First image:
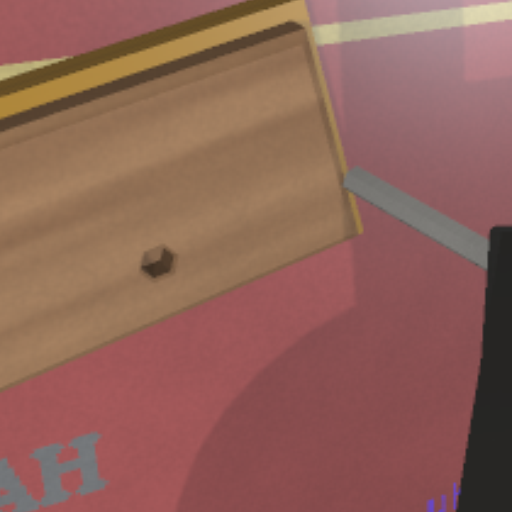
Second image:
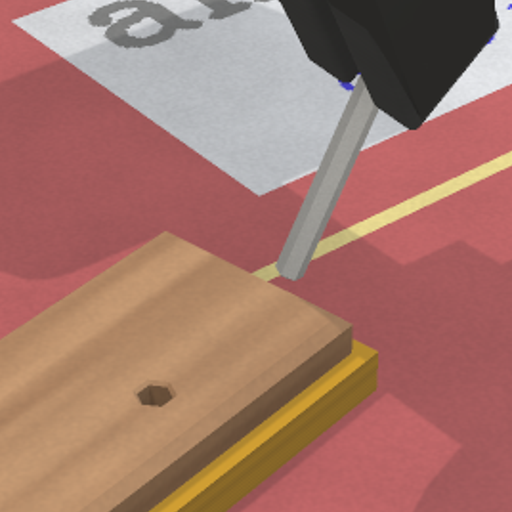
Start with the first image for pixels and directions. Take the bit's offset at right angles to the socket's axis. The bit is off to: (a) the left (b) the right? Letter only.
b

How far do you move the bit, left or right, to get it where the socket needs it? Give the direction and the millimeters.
26.0 mm left

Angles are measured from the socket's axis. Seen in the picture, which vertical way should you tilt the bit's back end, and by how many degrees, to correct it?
Up, 10°

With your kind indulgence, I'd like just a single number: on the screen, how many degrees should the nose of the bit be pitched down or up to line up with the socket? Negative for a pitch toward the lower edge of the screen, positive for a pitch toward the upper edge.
-10°

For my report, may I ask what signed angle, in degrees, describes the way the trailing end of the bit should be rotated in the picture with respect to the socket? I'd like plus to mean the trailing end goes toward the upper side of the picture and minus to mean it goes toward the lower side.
+10°

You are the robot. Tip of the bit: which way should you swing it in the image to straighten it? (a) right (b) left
a

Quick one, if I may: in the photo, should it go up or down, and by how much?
Down, 6.1 mm

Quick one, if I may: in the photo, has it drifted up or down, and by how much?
Up, 6.1 mm
